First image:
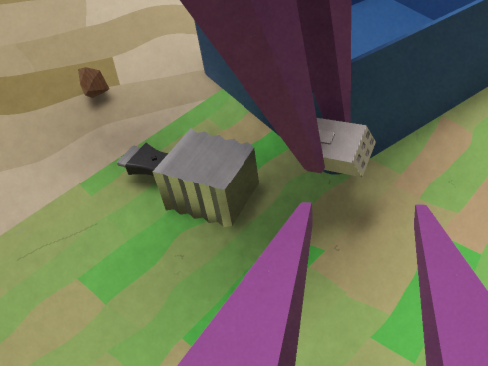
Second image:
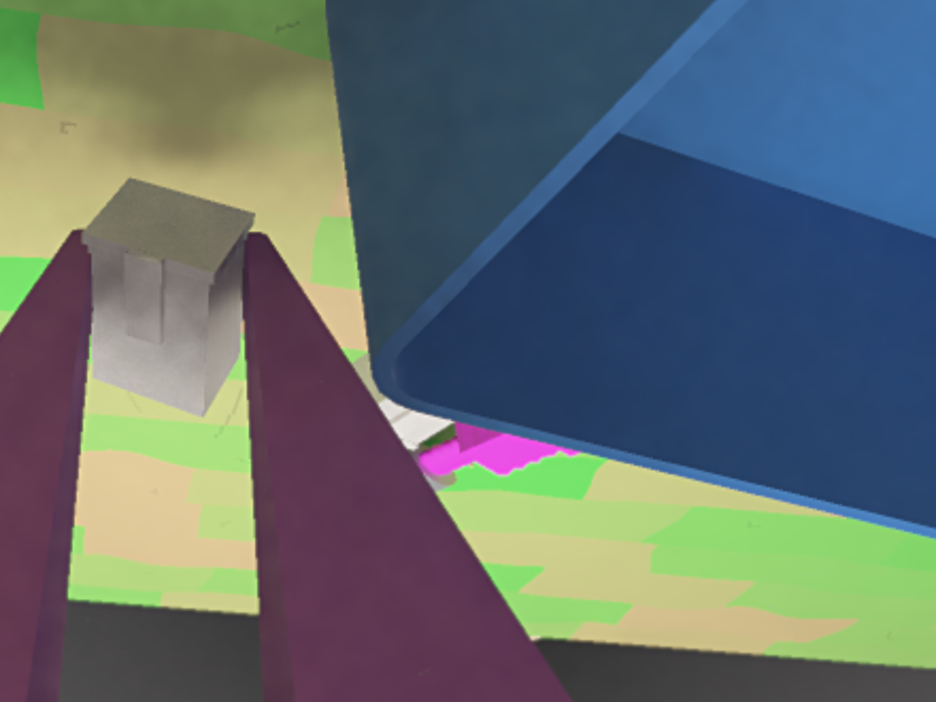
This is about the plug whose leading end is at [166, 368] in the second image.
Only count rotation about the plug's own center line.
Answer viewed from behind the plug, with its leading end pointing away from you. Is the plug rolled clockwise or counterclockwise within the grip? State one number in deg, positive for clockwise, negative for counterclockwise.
+24

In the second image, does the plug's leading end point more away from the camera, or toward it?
away
